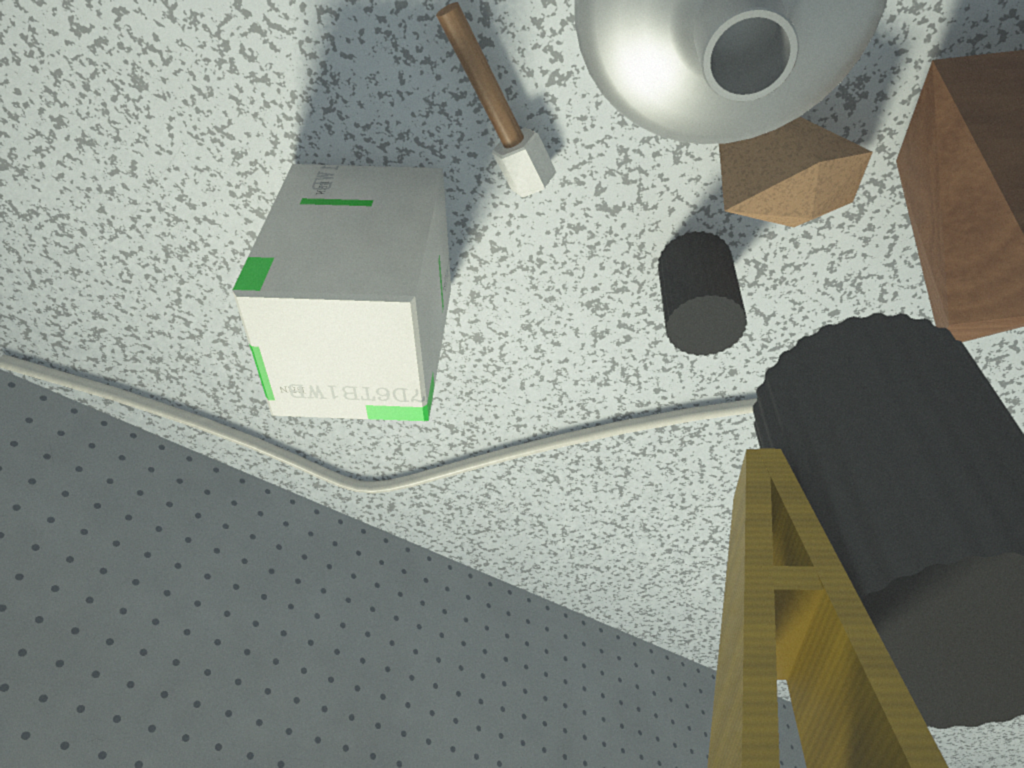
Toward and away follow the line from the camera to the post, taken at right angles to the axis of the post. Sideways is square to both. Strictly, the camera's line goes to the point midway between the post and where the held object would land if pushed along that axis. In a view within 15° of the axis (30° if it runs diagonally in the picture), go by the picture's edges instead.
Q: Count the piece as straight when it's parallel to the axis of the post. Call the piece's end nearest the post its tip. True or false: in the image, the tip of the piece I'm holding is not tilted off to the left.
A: False
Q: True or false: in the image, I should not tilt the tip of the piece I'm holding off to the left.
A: True
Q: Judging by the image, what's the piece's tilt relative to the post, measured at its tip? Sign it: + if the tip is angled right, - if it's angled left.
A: -3°
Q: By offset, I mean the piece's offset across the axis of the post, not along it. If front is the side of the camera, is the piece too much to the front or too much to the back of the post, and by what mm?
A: Too much to the back, 6.5 mm.
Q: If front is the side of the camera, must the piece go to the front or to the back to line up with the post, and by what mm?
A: To the front, 6.5 mm.
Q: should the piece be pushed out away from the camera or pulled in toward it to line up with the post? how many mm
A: pulled in toward the camera, 6.5 mm
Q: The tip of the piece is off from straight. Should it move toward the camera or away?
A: toward
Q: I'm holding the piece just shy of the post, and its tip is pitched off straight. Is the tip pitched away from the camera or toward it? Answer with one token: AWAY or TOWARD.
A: AWAY
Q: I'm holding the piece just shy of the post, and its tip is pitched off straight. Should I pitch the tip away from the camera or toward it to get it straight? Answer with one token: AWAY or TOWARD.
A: TOWARD
